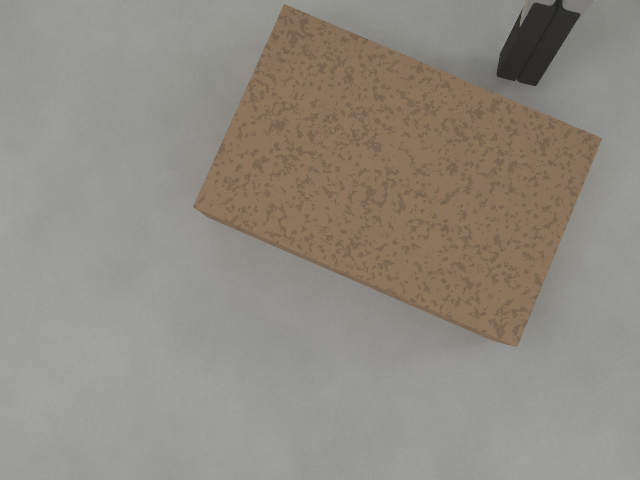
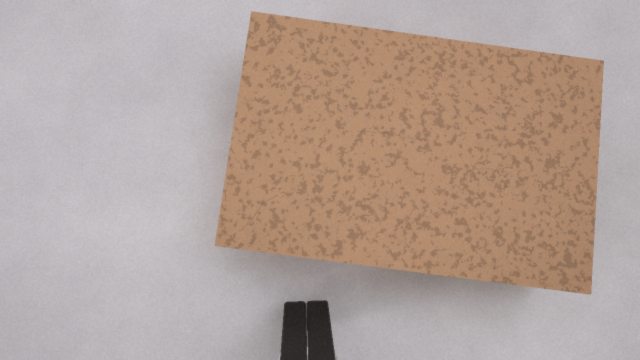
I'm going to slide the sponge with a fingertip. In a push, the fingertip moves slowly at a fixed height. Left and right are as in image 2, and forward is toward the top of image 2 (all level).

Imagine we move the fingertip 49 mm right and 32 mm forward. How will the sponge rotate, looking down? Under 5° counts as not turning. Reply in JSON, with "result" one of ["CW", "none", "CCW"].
{"result": "CCW"}
